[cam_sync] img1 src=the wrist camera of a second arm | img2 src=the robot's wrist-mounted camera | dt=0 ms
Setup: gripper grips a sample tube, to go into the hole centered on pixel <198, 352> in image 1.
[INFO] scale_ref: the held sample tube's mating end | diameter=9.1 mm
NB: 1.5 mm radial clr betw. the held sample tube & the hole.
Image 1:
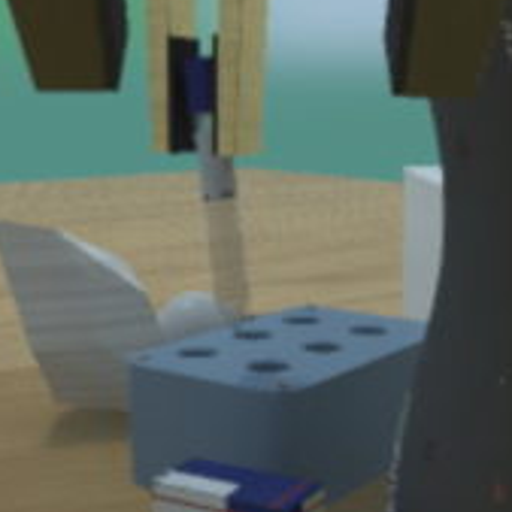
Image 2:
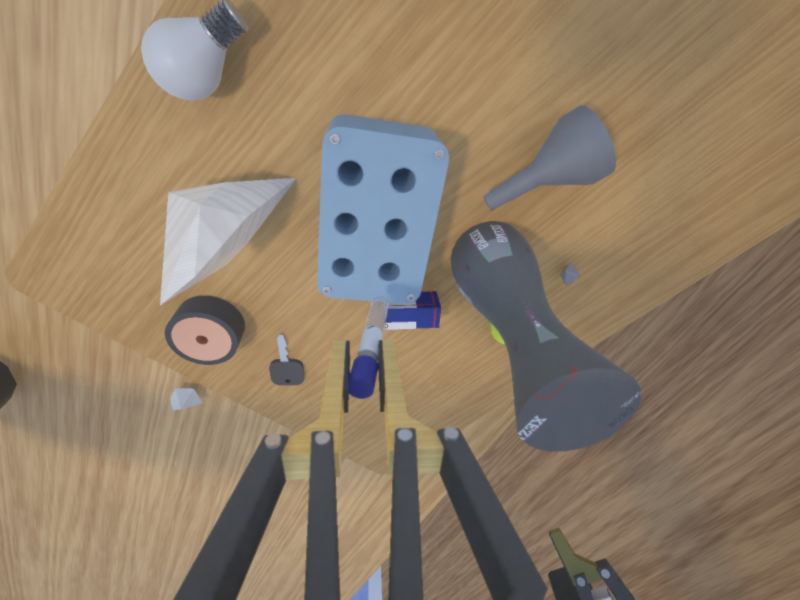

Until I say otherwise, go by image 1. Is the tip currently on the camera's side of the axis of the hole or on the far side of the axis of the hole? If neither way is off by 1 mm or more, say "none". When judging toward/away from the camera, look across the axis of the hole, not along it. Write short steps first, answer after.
Image 1: tip at [236, 332], hole at [198, 352]
Image 2: tip at [381, 296], hole at [343, 268]
Let g be the gap along the axis, d the offset away from image 1's camera, and s the offset to the right in image 1
s ≈ 10.7 mm
In image 1 it looks 5.0 mm out along the axis: 0.97 g + 0.25 d = 5.0
In image 2 it looks 13.4 mm out along the axis: 0.49 g - 0.66 d - 0.57 s = 13.4
Solving: g = 10.7 mm, d = -21.6 mm
Final answer: camera's side
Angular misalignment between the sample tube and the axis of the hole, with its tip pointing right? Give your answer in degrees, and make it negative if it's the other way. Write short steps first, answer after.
Tip at [236, 332]
50 mm back along its center line: [214, 144]
If it were straight, that would be at [233, 143]
The difference has a component of 18.8 px left
At about 3.85 px/mm, that's 18.8 / 3.85 = 4.9 mm
Its rear end leans asin(4.9 / 50) = 6° that way, so its tip points right
Final answer: 6
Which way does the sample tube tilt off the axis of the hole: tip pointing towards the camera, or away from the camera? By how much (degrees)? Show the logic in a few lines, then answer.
If it were straight, the sample tube would be seen about 77° from end-on
It's seen about 84° from end-on
Its rear end leans 84 - 77 = 7° away from the camera, so its tip points towards the camera
Final answer: 7° towards
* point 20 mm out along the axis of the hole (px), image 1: [196, 284]
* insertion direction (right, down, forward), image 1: [0.01, 0.98, 0.21]
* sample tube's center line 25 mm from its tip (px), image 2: [375, 321]
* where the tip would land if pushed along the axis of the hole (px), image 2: [380, 286]
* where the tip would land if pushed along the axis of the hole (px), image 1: [237, 371]
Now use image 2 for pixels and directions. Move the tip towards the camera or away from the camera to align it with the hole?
towards
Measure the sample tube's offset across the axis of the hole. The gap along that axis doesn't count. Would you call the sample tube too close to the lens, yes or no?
No
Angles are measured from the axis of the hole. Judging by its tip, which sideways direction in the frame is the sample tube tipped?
Right
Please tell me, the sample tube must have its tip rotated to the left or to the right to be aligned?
To the left.
